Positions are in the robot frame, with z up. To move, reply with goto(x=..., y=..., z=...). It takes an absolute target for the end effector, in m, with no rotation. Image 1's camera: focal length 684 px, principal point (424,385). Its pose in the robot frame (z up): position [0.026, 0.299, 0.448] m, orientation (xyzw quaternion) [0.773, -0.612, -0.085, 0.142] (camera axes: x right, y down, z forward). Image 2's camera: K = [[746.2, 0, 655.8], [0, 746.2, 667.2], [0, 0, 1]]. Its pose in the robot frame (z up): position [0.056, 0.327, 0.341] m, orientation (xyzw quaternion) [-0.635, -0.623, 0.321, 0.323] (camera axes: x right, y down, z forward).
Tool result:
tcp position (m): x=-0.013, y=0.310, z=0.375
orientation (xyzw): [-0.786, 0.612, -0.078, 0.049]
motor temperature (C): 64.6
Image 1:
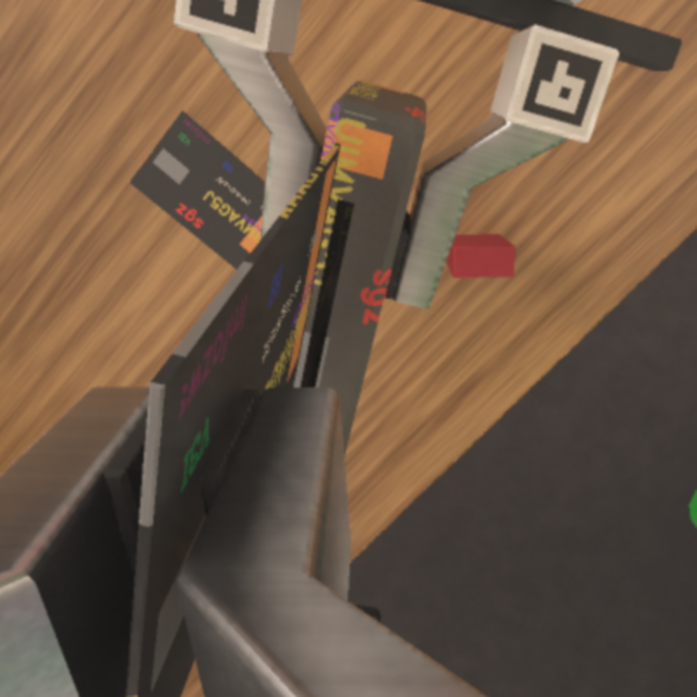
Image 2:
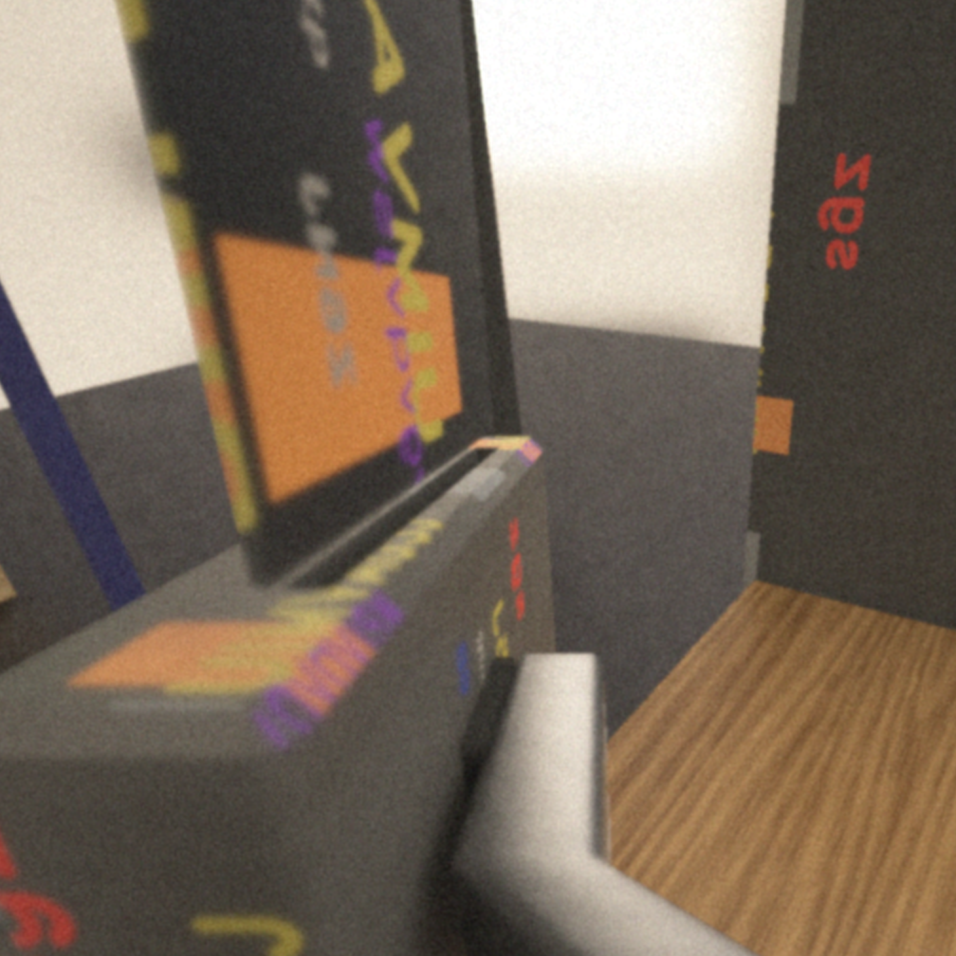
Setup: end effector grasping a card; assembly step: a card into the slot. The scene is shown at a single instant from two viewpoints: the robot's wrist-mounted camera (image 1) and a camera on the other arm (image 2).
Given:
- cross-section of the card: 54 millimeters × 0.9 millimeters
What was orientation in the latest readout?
[-0.786, 0.612, -0.078, 0.049]

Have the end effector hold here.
goto(x=-0.013, y=0.310, z=0.375)
